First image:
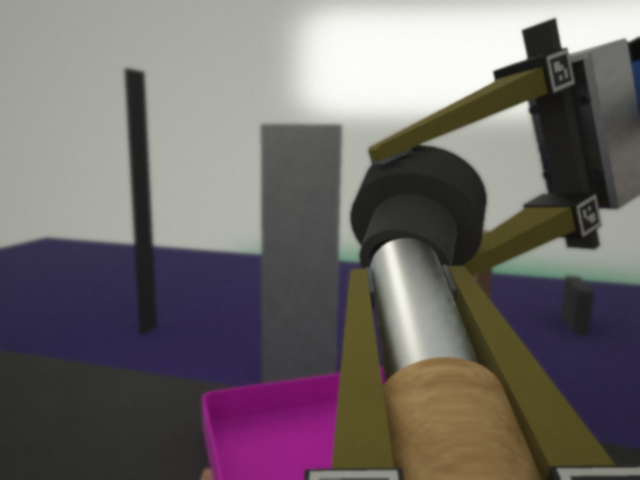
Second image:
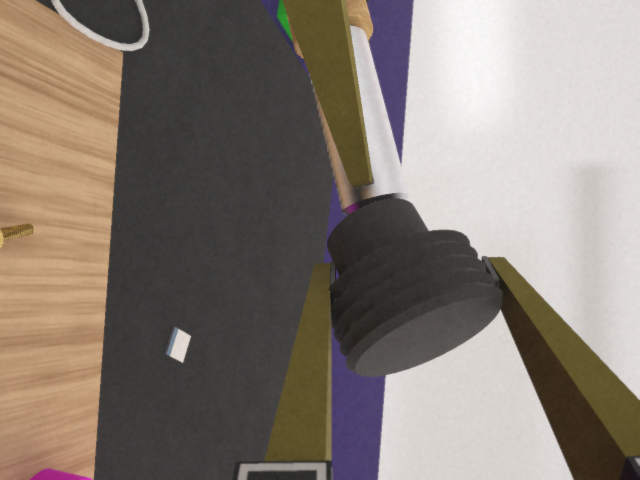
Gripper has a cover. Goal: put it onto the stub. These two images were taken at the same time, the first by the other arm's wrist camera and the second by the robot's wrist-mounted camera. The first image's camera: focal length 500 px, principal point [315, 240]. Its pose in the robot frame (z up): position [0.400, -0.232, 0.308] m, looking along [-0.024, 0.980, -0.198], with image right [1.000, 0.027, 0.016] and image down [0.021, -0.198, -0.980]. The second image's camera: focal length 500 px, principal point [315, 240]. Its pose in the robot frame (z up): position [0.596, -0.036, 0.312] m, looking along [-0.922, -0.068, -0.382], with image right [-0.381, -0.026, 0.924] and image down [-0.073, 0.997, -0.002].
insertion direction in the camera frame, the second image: [-0.22, -0.96, 0.17]
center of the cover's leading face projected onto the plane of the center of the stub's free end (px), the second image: [367, 212]
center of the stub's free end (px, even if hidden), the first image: [403, 265]
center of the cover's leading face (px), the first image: [403, 264]
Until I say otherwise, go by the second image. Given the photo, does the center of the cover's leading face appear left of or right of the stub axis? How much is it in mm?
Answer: left, 3.5 mm
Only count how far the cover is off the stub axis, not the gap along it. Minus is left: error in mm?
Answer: -3.5 mm
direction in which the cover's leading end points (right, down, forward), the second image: [-0.34, -0.79, 0.51]
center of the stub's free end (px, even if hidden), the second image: [376, 209]
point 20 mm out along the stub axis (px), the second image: [390, 264]
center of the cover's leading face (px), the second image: [371, 230]
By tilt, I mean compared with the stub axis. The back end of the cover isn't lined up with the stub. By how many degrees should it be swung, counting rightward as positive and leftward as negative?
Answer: -12°
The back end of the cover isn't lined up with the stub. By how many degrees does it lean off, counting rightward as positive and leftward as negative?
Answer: +12°
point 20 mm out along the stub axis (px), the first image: [397, 240]
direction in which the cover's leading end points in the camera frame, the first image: [-0.32, 0.66, -0.69]
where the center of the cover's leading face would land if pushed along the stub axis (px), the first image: [405, 274]
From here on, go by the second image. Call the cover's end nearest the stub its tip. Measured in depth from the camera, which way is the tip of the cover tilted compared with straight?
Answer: Away from the camera
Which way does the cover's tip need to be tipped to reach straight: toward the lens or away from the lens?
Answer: Toward the lens, by 21°.
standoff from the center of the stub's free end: 6.7 mm
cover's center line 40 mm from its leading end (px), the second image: [423, 330]
